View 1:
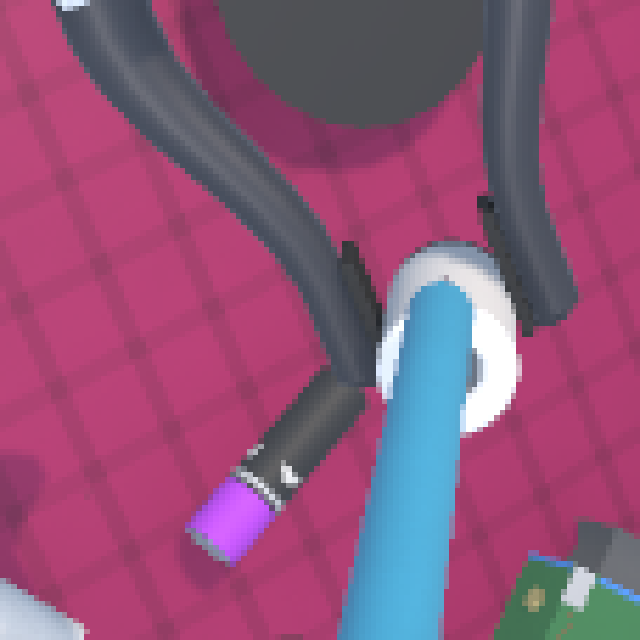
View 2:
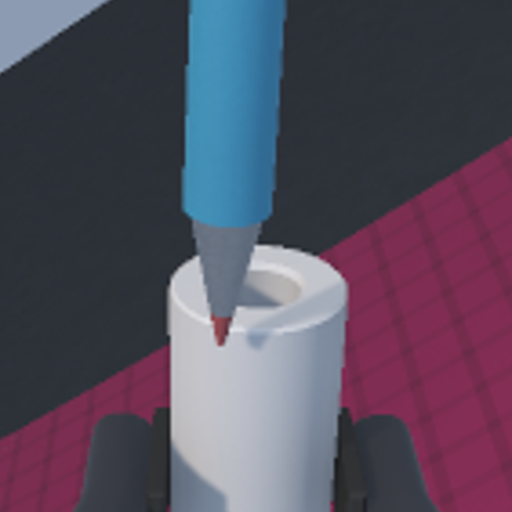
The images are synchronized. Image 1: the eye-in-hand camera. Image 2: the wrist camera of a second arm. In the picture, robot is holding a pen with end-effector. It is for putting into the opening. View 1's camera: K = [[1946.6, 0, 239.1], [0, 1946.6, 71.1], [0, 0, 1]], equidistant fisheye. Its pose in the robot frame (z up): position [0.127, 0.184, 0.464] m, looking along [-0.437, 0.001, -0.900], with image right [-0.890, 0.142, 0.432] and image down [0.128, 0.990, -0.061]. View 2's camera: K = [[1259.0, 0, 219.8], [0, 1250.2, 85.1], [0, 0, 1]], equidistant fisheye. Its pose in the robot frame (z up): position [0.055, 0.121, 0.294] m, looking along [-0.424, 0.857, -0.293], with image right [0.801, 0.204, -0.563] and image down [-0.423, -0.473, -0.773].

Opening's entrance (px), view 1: (447, 371)
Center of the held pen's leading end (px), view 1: (445, 279)
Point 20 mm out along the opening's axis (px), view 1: (444, 420)
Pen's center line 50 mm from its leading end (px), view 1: (426, 404)
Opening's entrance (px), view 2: (259, 284)
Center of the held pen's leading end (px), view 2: (220, 343)
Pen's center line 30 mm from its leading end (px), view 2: (234, 66)
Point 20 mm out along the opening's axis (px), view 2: (264, 117)
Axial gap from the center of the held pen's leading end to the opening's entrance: 0.1 mm
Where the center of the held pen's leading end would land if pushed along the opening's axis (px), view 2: (220, 344)
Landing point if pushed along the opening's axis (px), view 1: (445, 279)
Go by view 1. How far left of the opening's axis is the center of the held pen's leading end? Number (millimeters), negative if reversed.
+1.1
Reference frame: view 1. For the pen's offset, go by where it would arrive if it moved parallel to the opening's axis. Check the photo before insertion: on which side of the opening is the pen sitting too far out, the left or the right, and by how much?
The left, 1.1 mm
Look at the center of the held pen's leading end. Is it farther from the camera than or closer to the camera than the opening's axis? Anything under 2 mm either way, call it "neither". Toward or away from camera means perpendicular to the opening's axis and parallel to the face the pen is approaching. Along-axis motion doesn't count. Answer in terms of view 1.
Closer
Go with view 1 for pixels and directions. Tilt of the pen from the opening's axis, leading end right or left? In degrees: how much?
Right, 1.3°
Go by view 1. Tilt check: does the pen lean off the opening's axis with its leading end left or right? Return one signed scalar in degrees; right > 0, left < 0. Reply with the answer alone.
+1.3
